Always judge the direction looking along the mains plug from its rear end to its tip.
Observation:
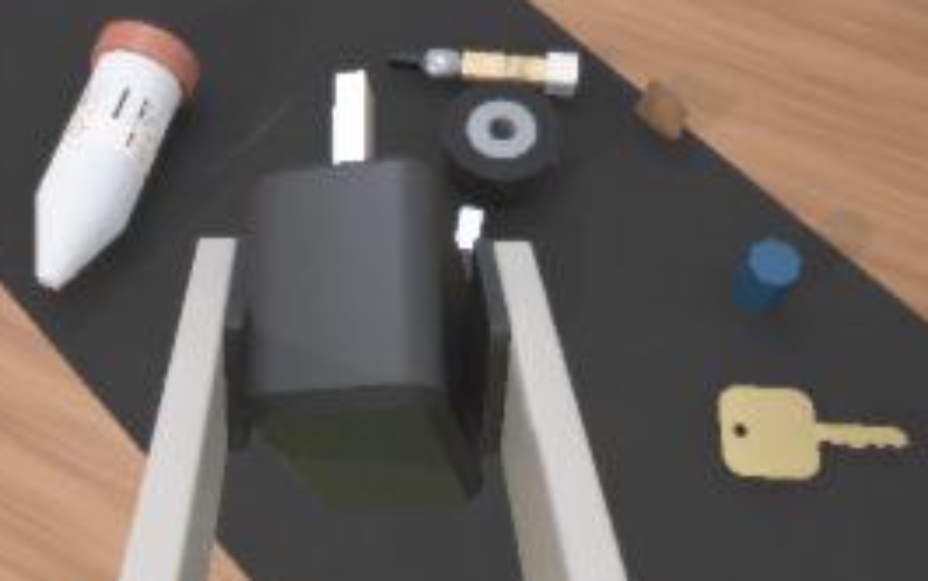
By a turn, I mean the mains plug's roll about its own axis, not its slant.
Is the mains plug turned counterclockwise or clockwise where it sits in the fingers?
counterclockwise
